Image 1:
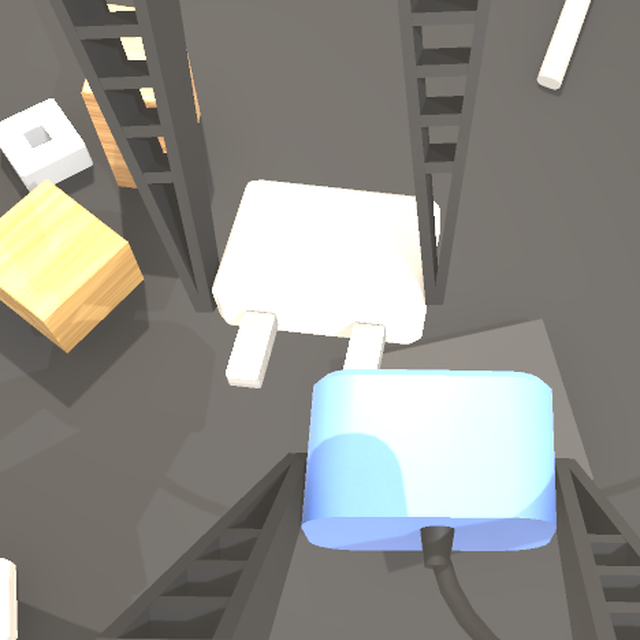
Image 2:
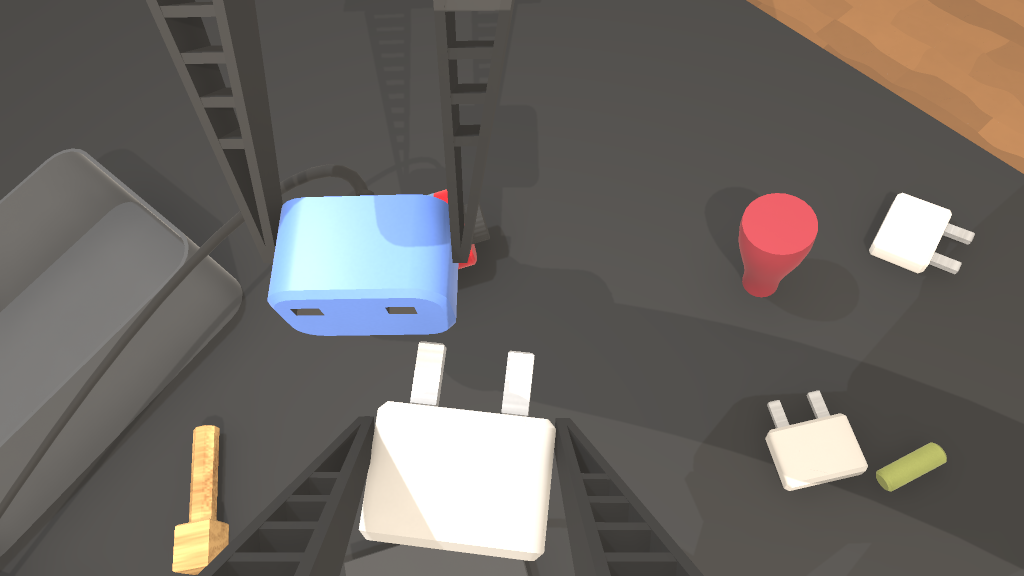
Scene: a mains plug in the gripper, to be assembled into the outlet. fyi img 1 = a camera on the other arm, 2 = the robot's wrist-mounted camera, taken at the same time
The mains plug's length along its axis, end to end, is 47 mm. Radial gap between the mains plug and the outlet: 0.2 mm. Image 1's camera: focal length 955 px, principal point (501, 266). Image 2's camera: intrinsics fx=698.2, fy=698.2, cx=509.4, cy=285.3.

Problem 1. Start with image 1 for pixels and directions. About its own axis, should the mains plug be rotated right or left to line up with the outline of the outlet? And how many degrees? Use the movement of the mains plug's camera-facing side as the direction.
2° right
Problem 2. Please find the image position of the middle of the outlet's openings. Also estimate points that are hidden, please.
(440, 385)
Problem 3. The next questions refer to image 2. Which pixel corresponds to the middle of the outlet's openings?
(354, 311)
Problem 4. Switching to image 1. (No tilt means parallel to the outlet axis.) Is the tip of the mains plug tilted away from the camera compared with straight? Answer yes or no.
no
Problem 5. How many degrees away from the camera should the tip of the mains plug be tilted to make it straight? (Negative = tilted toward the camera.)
8°
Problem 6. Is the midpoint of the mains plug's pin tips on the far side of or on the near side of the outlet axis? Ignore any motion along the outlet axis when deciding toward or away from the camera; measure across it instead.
far side
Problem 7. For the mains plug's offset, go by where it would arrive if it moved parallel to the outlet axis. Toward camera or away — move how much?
17.1 mm toward the camera.
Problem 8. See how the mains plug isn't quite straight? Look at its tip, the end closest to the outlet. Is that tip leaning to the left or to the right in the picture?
Left
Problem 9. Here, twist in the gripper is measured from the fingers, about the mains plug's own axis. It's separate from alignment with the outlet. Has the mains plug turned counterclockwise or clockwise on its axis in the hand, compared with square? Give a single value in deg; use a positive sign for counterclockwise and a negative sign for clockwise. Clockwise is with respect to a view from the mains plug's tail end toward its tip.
5
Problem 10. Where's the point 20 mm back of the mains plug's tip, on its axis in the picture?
(321, 303)
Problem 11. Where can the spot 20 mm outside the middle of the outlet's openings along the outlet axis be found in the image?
(442, 284)
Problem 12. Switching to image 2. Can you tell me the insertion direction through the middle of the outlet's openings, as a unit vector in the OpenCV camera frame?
[0.01, -0.92, 0.39]
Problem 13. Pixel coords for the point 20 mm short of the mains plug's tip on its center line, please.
(466, 430)
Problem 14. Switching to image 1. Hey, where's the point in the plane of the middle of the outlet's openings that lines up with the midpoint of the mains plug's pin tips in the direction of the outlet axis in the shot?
(297, 410)
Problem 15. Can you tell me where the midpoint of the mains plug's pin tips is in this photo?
(299, 389)
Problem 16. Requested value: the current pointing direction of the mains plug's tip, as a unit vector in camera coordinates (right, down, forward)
[-0.10, 0.81, -0.58]
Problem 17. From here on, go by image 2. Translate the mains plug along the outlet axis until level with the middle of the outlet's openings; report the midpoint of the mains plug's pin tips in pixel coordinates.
(477, 331)
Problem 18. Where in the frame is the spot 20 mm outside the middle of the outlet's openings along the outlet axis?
(345, 396)
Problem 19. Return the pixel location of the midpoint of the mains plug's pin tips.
(477, 348)
